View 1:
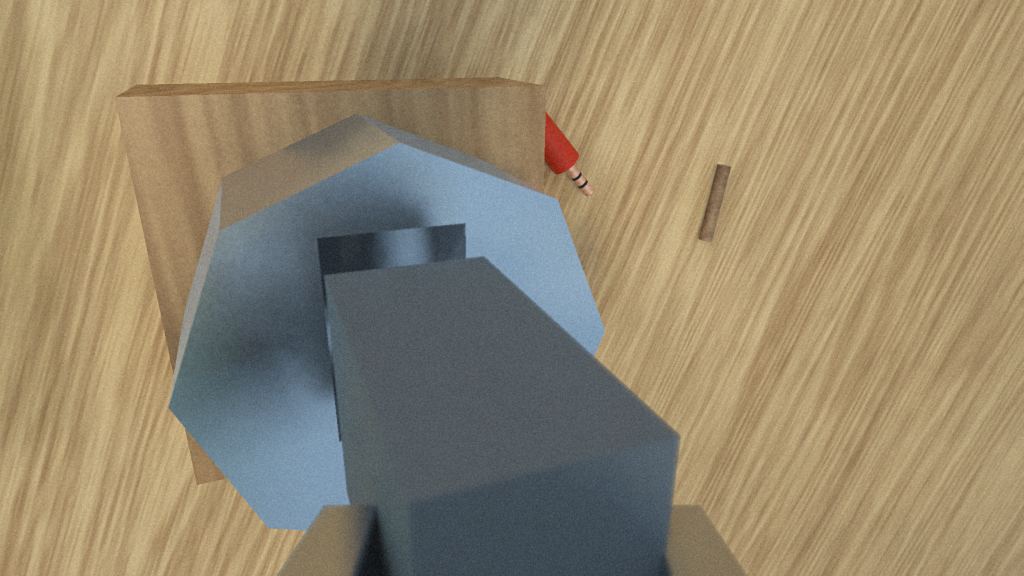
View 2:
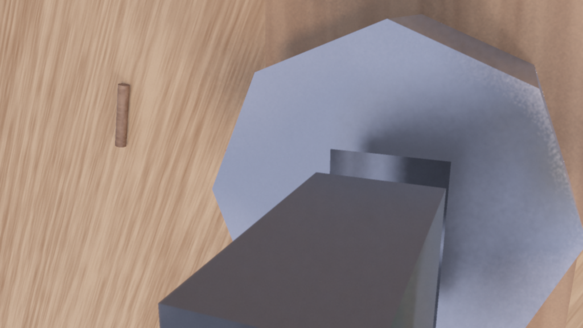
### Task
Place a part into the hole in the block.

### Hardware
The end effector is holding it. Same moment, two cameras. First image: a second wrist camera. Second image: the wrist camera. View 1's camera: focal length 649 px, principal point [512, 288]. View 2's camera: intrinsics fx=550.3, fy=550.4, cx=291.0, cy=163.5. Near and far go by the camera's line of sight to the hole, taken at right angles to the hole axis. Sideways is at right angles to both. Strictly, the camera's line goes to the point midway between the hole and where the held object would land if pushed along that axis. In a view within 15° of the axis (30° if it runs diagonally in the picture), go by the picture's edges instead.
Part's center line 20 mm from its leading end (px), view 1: [448, 444]
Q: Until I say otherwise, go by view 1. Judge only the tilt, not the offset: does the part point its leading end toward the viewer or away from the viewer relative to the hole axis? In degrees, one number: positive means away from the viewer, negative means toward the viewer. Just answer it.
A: 0
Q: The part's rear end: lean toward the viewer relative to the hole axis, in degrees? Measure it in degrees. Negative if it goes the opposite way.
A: 0
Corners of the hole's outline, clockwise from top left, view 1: [316, 238], [465, 223], [469, 414], [339, 441]
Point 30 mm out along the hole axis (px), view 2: [345, 306]
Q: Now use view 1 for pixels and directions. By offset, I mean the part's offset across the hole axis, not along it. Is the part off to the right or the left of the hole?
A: It's off to the left.
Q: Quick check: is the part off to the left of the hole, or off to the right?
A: It's off to the left.
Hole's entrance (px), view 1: [400, 335]
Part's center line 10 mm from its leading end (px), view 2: [359, 297]
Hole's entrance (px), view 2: [383, 241]
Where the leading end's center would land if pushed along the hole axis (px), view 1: [392, 337]
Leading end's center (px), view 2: [372, 273]
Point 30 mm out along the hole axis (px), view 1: [446, 417]
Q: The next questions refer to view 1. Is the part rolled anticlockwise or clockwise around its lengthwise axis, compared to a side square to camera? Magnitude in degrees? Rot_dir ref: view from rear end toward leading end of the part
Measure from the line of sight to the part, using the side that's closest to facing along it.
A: Clockwise, 21 degrees
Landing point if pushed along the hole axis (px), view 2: [390, 241]
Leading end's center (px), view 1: [413, 377]
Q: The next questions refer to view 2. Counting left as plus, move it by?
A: 1.4 mm
